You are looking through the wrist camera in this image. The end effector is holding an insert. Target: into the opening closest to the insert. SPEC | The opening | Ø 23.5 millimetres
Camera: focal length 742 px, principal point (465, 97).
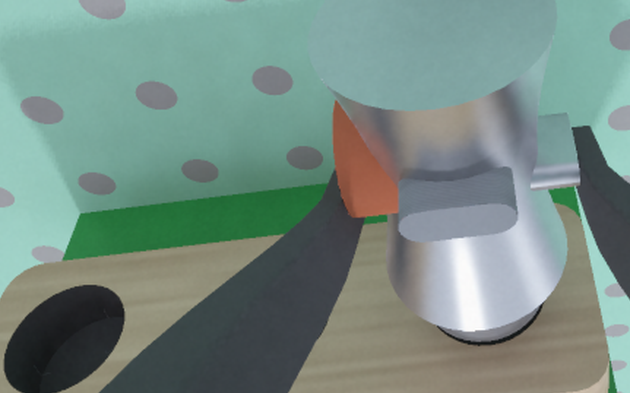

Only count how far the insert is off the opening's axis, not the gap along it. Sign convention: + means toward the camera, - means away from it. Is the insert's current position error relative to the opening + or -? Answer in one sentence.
The error is +.
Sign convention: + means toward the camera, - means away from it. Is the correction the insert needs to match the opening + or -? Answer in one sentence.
The correction is -.
